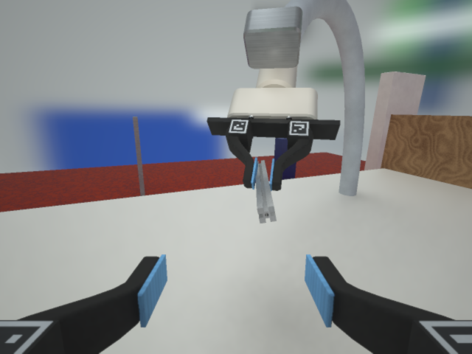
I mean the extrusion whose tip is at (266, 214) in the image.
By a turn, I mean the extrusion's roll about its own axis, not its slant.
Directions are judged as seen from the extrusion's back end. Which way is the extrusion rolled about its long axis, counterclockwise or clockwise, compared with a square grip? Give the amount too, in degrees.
13 degrees clockwise
